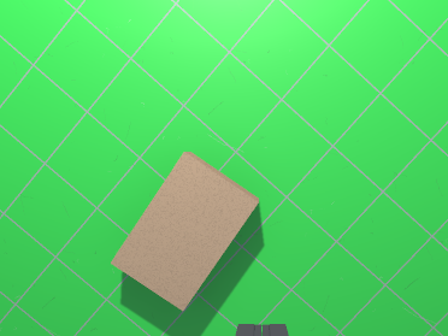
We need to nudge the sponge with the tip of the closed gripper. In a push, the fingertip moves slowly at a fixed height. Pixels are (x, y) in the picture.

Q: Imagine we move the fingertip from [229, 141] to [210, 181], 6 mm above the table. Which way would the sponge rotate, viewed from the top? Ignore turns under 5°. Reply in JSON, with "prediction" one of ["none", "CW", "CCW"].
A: {"prediction": "none"}
